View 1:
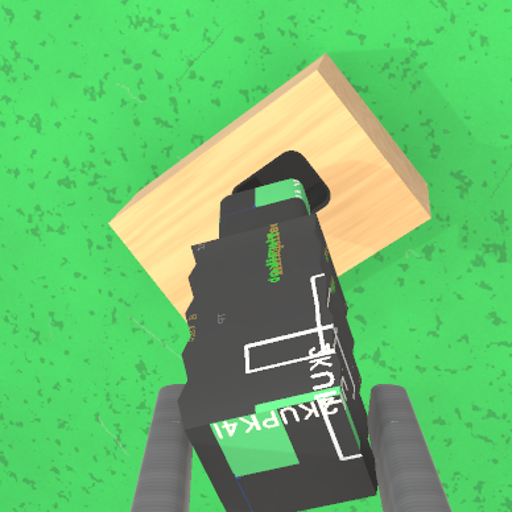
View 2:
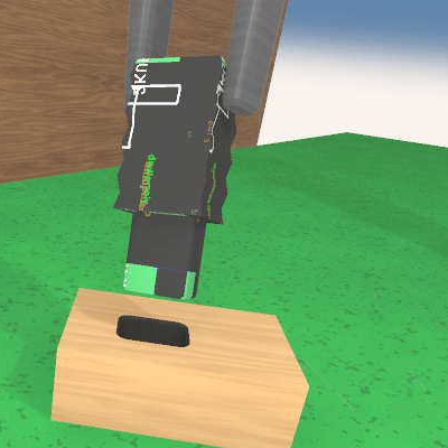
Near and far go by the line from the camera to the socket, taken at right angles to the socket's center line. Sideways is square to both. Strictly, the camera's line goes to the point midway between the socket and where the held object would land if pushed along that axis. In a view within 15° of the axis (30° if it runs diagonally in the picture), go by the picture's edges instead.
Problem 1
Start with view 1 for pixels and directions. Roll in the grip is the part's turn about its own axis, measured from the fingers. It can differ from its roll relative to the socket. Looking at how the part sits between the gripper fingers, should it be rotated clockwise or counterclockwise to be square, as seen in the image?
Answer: Clockwise
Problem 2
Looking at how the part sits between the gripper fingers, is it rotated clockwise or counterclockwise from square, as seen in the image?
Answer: Counterclockwise
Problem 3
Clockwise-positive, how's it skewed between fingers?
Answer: -18°
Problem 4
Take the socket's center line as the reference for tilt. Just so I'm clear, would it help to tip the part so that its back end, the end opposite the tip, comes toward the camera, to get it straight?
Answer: Yes
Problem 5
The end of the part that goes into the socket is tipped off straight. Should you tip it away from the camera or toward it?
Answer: away
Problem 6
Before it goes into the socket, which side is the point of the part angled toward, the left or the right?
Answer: It's angled toward the left.
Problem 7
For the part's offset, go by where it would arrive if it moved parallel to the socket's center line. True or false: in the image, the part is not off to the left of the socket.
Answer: False
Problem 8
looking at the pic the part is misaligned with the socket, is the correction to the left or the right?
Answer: to the right
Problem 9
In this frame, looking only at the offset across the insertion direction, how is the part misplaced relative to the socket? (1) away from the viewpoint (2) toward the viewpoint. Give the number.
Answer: 2
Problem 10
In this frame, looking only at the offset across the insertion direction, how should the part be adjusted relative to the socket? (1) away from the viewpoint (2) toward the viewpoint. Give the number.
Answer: 1
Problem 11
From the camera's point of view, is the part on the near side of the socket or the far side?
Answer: The near side.
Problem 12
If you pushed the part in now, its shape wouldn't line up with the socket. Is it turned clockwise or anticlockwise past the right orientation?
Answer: It's turned clockwise past it.
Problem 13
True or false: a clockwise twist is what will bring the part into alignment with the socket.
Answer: False
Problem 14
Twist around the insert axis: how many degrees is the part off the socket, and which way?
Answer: 22°, clockwise
